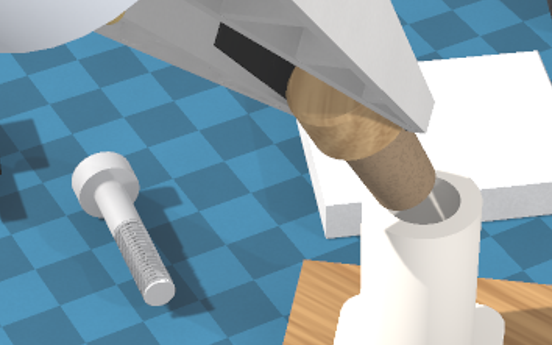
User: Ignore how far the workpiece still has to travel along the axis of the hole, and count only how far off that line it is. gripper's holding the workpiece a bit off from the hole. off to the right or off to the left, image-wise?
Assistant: to the left

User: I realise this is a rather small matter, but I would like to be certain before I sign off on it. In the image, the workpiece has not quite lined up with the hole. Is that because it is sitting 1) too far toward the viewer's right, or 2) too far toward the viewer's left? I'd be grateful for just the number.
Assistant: 2

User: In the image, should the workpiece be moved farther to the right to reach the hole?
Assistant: Yes

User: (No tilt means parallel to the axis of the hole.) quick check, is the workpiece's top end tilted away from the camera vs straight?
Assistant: no

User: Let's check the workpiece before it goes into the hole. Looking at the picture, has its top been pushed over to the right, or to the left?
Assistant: Left

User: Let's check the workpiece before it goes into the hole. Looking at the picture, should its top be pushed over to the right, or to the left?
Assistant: Right
